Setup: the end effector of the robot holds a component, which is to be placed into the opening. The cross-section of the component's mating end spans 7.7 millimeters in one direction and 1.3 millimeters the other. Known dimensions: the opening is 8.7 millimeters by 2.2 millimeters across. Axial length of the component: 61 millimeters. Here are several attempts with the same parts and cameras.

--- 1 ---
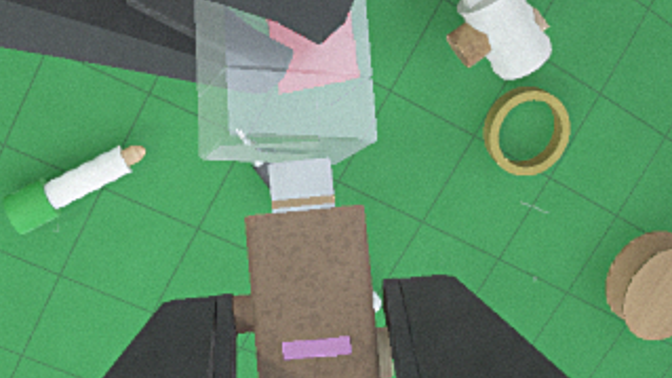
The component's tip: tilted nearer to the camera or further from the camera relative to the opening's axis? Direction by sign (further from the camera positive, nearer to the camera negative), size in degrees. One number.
-1.5

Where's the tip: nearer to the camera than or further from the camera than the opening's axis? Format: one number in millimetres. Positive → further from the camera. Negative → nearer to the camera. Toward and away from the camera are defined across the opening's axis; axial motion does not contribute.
-1.0

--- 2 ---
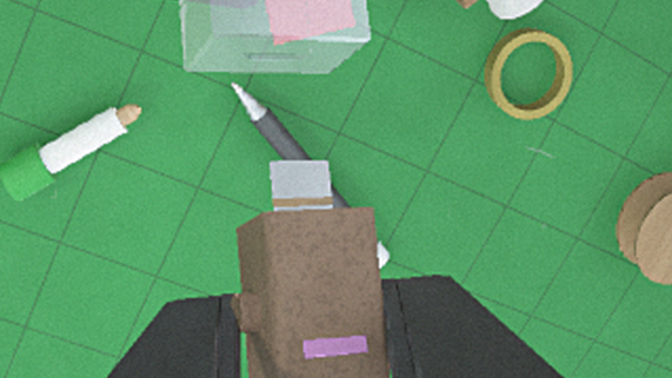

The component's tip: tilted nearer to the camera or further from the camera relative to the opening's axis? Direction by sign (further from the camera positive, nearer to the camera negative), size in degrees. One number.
0.0

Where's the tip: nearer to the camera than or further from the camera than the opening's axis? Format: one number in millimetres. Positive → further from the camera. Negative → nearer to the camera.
+8.1

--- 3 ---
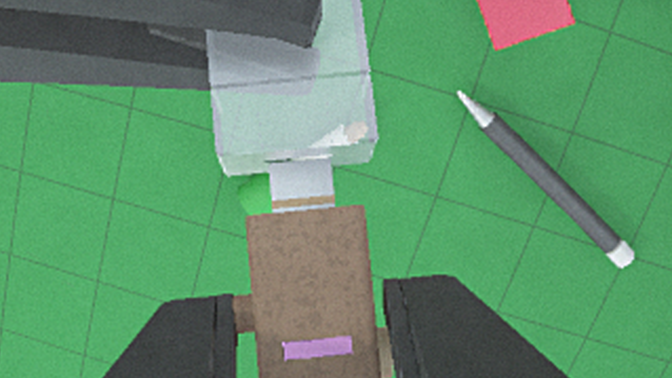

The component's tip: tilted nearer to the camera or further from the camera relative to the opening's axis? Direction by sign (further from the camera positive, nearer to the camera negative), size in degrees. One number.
+0.2

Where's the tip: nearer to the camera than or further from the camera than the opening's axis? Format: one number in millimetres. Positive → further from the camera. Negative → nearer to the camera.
+0.4

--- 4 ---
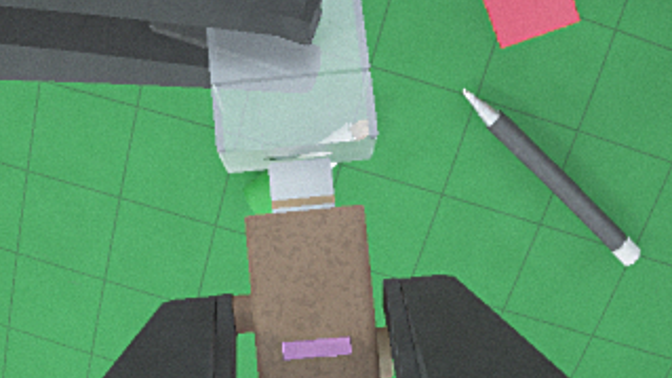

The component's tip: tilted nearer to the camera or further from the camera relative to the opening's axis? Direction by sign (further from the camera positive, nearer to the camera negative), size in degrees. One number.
0.0

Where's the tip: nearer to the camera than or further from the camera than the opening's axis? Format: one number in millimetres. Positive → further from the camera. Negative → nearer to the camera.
0.0
